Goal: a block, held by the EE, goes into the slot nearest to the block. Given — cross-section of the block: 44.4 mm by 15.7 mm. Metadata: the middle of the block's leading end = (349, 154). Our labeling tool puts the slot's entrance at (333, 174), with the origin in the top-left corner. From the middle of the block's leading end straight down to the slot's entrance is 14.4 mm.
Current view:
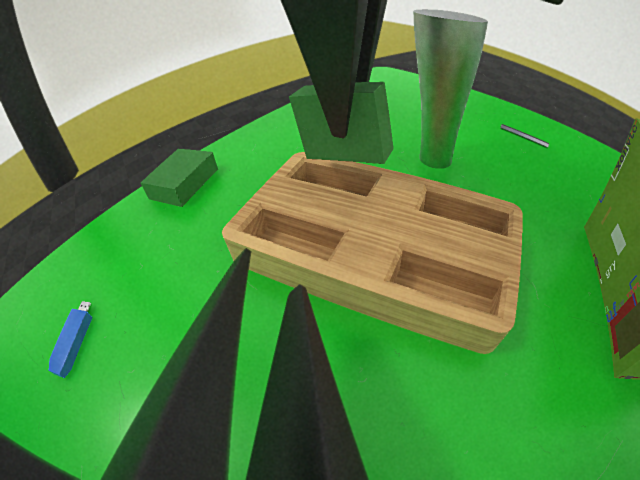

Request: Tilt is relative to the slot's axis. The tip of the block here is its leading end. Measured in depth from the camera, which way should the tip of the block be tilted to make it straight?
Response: Away from the camera
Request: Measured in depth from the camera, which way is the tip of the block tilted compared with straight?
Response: Toward the camera
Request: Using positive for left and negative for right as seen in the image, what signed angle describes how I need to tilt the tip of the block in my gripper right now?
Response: 8°
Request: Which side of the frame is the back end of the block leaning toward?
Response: Left
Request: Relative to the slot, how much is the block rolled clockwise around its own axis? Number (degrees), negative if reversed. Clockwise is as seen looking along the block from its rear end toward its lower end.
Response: 0
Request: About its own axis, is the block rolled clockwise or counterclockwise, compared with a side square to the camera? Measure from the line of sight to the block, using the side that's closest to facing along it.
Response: clockwise
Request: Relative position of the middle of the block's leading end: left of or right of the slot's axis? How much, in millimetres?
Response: 9.4 mm right
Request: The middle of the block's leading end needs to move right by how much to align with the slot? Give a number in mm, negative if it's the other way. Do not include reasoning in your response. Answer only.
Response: -9.4
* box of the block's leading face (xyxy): [306, 145, 393, 164]
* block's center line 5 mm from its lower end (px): (347, 145)
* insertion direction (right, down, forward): [0.08, 0.68, 0.73]
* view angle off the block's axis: 62 degrees
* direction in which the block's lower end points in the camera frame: [0.22, 0.72, 0.66]
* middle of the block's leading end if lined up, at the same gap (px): (331, 153)
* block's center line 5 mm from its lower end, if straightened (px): (349, 145)
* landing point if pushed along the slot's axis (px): (350, 175)
